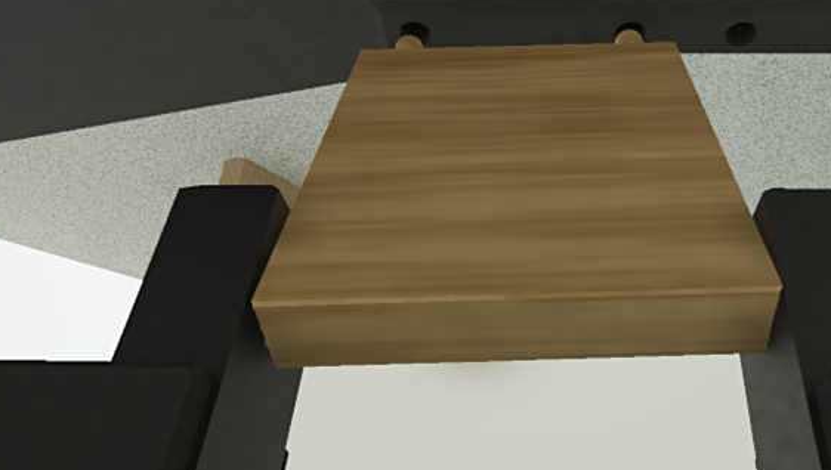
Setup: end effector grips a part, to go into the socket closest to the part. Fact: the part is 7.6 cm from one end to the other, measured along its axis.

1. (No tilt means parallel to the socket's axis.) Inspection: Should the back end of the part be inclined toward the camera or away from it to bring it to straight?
The back end should be inclined 15.9° away from the camera.

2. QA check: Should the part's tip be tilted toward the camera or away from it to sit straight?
The tip should be tilted 15.9° toward the camera.

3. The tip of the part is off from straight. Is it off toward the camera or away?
away
